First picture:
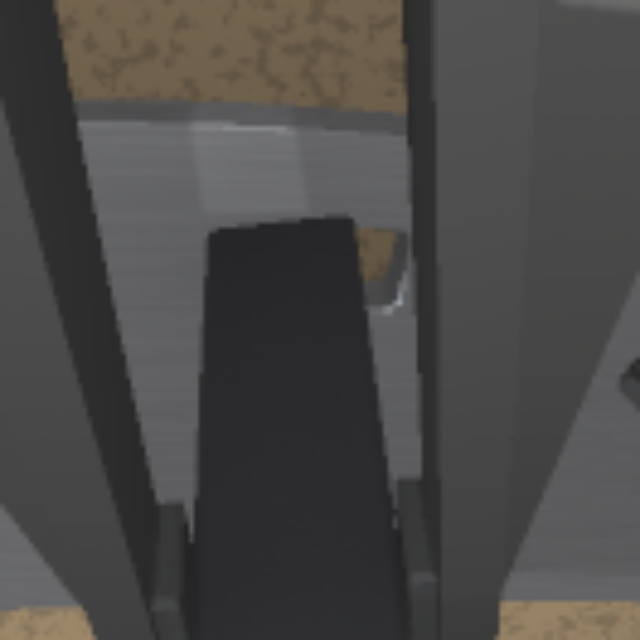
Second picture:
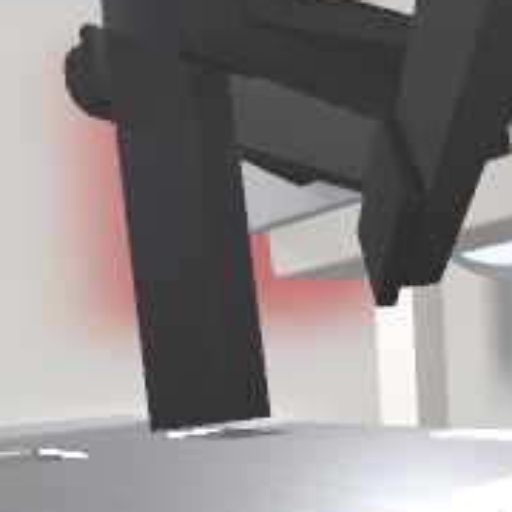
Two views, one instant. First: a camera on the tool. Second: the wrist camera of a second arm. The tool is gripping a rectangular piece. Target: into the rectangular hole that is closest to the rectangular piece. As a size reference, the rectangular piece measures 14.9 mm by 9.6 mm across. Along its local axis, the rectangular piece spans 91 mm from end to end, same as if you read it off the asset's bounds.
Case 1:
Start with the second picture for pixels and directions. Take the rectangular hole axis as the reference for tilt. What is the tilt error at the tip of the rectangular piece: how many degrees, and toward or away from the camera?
4.1° toward the camera
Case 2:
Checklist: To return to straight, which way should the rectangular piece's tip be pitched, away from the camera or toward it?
The tip should be pitched 4.1° away from the camera.
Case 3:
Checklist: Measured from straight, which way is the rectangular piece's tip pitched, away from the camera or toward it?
The tip is pitched 4.1° toward the camera.
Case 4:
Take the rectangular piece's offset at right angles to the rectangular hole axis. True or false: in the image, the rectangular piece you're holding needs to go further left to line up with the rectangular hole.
False
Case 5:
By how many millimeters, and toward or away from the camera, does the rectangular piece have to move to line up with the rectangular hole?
5 mm toward the camera.
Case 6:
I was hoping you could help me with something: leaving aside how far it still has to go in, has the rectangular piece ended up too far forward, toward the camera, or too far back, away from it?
back
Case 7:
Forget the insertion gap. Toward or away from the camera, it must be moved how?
Toward the camera
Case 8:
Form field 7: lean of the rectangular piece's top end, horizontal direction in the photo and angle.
Left, 3.4°
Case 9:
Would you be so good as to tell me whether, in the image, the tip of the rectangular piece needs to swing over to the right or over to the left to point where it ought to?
It needs to swing 3.4° over to the left.
